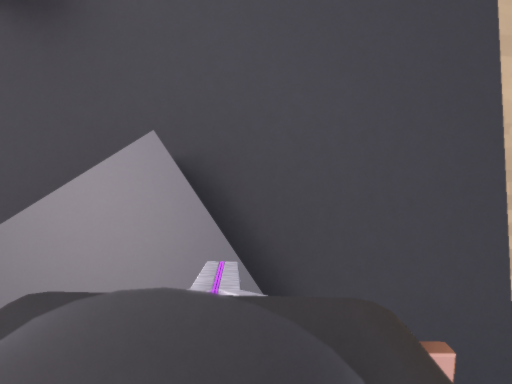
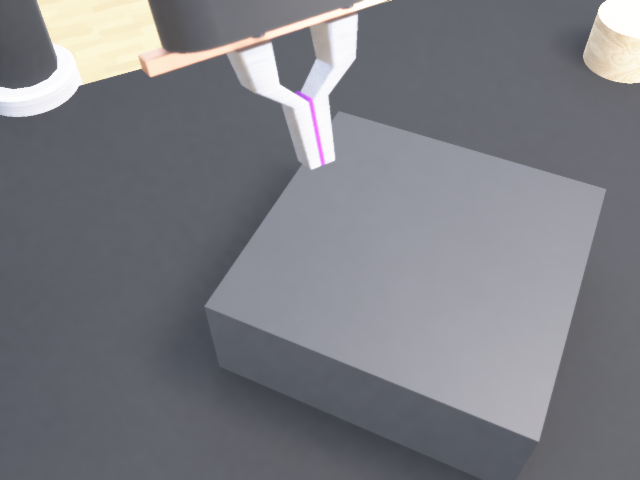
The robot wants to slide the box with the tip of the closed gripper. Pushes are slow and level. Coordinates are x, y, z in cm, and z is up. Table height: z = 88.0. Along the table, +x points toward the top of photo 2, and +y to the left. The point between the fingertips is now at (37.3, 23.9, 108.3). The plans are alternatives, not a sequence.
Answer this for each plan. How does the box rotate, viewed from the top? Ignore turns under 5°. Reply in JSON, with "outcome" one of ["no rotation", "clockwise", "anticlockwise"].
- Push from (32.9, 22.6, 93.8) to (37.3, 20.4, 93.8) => {"outcome": "no rotation"}
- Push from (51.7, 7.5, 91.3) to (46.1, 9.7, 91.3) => {"outcome": "clockwise"}
